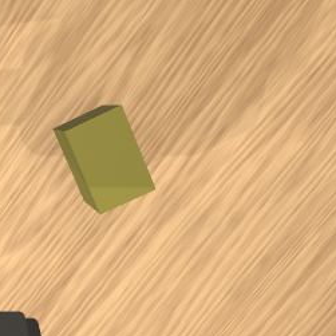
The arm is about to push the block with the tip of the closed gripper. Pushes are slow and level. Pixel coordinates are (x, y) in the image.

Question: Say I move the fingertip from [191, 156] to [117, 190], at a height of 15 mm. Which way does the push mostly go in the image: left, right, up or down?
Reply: left

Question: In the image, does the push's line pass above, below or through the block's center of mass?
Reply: Below it

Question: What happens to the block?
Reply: It slides, and turns clockwise by about 55° (seen from above).
